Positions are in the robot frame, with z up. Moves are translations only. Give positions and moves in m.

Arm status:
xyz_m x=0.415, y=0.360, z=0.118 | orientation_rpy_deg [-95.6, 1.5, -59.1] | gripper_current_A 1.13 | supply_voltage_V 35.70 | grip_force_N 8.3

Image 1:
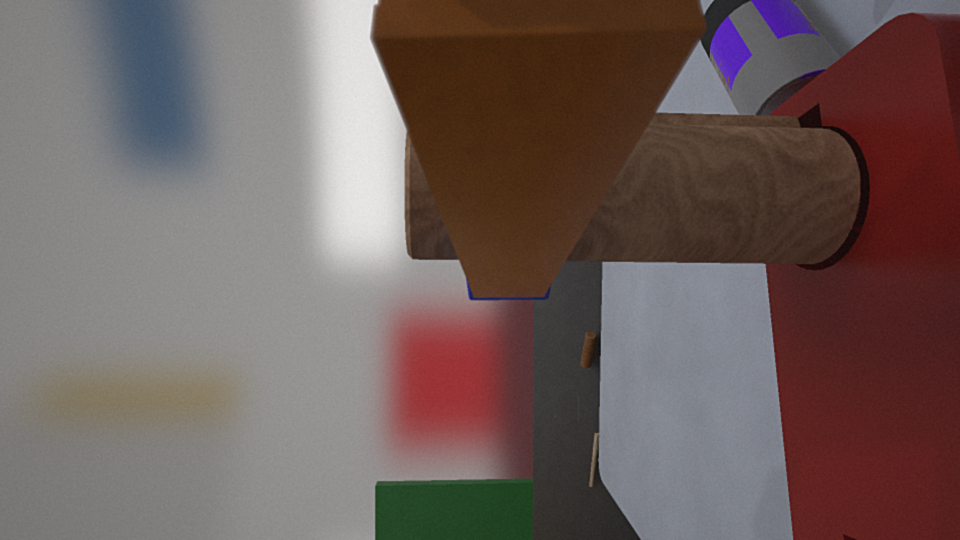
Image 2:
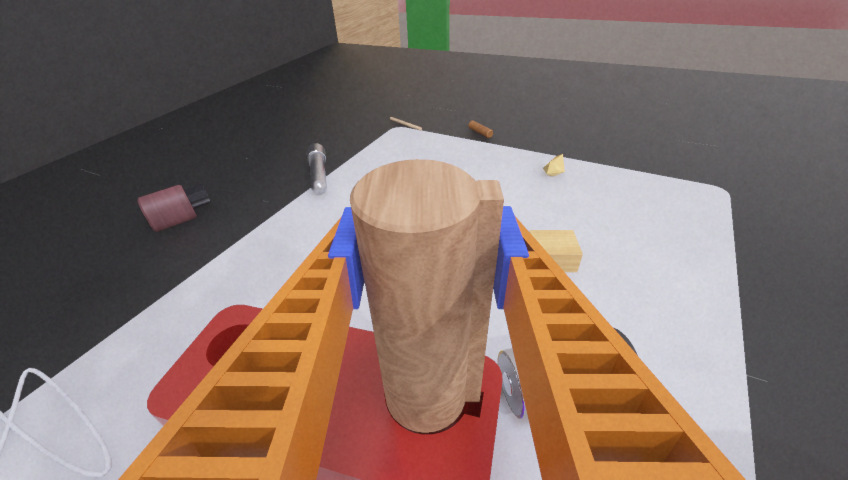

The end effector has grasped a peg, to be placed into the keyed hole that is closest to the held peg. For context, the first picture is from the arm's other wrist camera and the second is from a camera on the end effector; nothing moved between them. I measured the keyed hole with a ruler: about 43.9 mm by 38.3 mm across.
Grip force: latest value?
8.3 N
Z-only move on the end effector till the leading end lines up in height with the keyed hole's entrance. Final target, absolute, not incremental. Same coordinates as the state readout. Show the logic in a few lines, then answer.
Now at x=0.415, y=0.360, z=0.118
Move by x=0.000, y=0.000, z=-0.001
x: 0.415 + 0.000 = 0.415
y: 0.360 + 0.000 = 0.360
z: 0.118 - 0.001 = 0.117
Final answer: x=0.415, y=0.360, z=0.117
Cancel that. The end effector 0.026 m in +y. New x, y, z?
x=0.415, y=0.386, z=0.118
